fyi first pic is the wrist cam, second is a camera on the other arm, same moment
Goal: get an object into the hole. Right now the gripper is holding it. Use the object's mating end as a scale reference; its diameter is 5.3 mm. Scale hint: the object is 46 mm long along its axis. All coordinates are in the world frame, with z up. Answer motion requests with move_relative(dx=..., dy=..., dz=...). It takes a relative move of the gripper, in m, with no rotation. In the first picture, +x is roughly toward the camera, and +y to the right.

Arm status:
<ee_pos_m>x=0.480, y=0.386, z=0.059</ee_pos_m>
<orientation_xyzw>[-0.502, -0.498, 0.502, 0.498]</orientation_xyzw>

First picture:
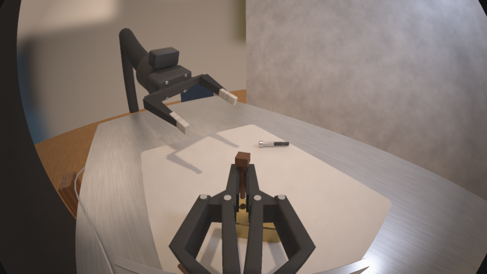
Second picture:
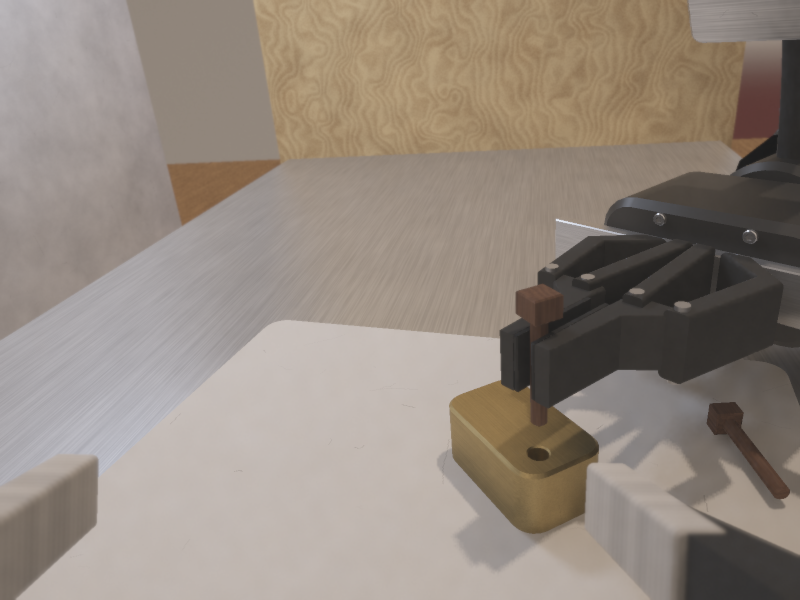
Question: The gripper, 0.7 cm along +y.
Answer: move_relative(dx=0.000, dy=0.007, dz=0.000)
